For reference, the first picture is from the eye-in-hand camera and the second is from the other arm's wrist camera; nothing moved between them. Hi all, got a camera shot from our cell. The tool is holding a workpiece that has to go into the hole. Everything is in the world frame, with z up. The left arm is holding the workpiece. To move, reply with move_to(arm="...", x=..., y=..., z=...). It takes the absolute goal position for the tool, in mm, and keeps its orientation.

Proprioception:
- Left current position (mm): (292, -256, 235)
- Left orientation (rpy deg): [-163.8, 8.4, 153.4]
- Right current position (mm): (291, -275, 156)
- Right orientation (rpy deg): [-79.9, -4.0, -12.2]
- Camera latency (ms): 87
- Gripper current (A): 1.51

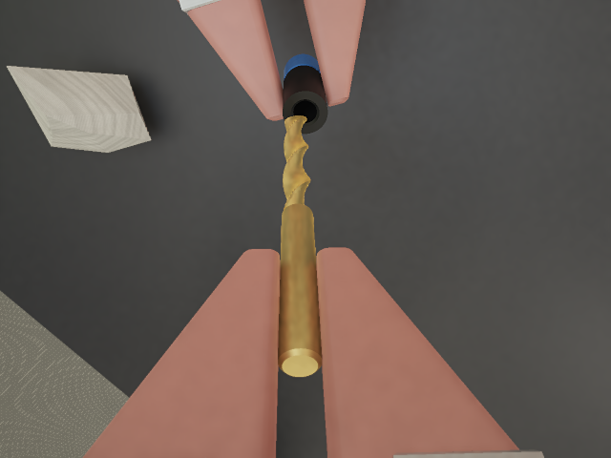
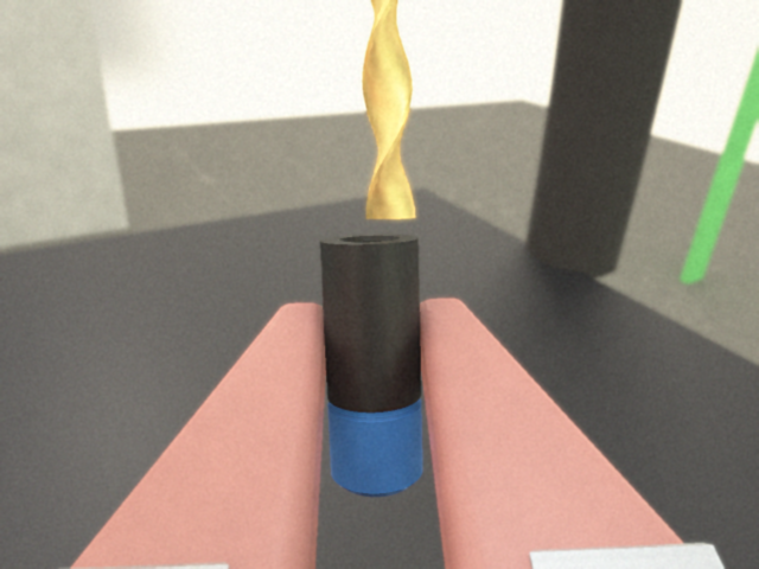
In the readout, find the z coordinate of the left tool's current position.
235

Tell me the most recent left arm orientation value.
[-163.8, 8.4, 153.4]
